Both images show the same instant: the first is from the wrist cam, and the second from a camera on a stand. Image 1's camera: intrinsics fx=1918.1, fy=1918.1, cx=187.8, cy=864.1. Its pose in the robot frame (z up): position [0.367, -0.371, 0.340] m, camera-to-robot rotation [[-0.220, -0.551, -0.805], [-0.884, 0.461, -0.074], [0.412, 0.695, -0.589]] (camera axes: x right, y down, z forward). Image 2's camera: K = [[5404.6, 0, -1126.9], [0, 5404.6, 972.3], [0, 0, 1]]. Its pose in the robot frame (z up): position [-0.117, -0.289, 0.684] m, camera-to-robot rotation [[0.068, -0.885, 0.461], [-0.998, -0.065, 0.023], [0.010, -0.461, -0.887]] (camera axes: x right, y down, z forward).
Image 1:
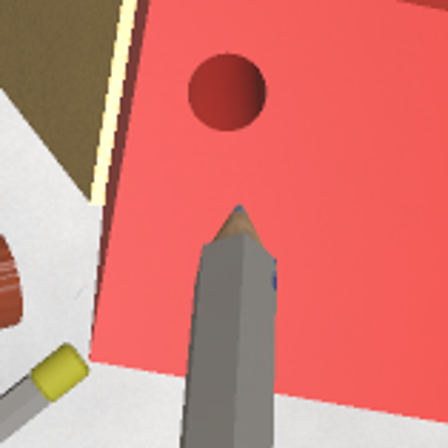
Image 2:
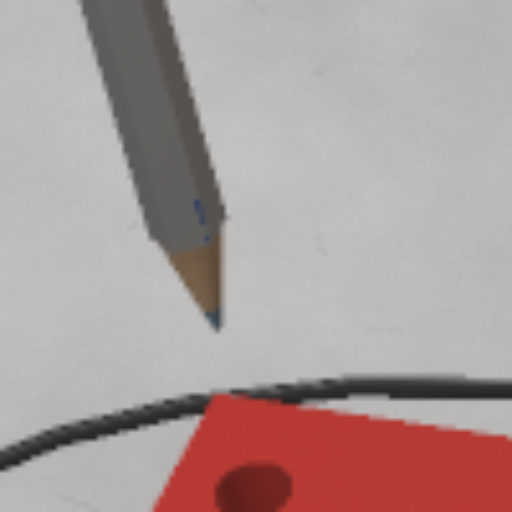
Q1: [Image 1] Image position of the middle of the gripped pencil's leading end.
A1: (239, 208)
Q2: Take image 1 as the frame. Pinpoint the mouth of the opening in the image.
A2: (227, 93)
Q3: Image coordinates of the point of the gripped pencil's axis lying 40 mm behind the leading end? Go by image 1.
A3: (228, 391)
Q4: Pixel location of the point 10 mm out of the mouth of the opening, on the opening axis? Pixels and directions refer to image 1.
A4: (227, 130)
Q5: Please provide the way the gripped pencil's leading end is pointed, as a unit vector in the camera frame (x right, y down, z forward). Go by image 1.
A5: [0.04, -0.67, 0.74]
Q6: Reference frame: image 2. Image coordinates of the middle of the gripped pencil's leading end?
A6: (217, 328)
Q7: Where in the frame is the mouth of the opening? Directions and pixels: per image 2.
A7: (253, 491)
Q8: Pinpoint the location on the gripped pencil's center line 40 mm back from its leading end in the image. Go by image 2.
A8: (140, 61)
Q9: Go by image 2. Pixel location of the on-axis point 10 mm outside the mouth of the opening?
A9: (237, 433)
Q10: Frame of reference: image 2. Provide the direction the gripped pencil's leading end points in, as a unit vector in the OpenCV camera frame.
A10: [0.38, 0.65, 0.66]
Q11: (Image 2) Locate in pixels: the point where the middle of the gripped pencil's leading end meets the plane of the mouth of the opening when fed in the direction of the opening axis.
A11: (263, 494)
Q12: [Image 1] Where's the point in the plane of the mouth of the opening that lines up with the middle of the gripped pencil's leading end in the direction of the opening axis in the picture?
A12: (237, 97)
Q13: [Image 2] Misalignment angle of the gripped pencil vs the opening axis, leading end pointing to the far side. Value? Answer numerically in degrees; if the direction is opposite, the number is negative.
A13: -3
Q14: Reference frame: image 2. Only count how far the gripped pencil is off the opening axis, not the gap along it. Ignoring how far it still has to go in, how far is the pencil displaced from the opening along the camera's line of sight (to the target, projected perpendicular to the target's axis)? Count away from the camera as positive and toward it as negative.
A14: -0.9 mm
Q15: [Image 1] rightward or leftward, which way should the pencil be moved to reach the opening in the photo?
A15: leftward
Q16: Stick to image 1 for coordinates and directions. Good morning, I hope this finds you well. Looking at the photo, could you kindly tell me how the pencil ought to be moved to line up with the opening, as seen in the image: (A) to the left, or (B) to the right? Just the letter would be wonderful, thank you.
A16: A
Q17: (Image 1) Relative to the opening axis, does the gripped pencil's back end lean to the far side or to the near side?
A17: near side
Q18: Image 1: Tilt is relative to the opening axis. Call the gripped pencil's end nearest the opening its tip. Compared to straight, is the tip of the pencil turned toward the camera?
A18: No
